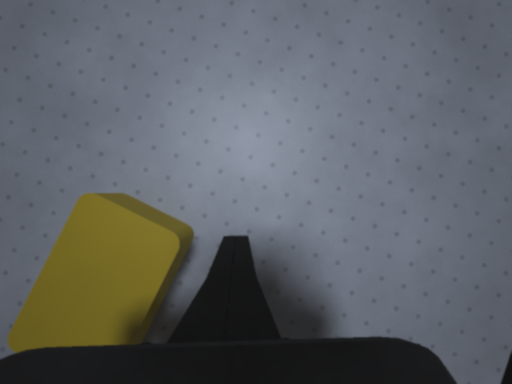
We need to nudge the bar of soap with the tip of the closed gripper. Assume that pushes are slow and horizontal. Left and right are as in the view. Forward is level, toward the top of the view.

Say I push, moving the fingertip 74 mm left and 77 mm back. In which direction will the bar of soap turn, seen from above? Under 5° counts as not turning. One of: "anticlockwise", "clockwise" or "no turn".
clockwise

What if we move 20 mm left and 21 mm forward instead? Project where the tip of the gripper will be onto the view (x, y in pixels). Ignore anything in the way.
(200, 202)

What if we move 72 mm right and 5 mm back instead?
(365, 249)
